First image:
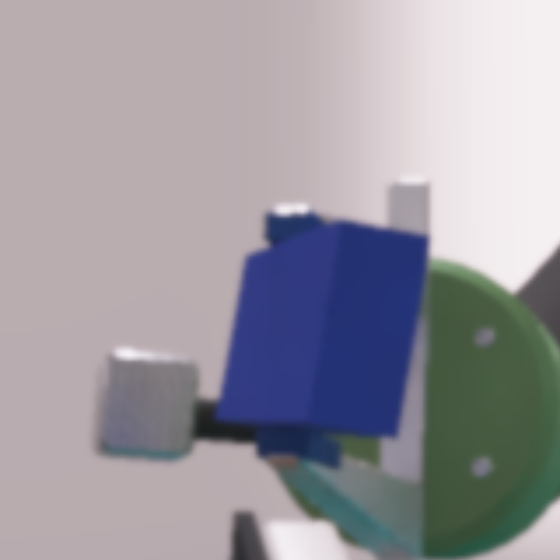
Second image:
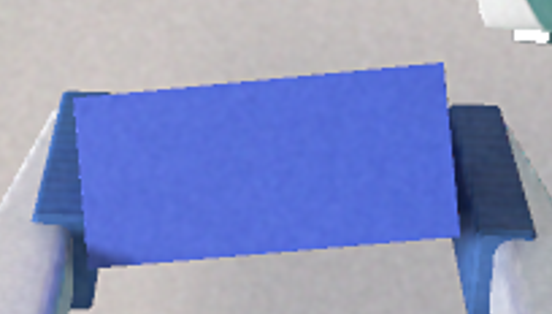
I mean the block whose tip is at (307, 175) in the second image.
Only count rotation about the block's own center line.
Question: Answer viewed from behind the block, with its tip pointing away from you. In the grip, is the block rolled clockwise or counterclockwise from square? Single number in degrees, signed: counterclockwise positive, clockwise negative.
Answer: 7
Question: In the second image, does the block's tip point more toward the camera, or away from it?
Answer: Away
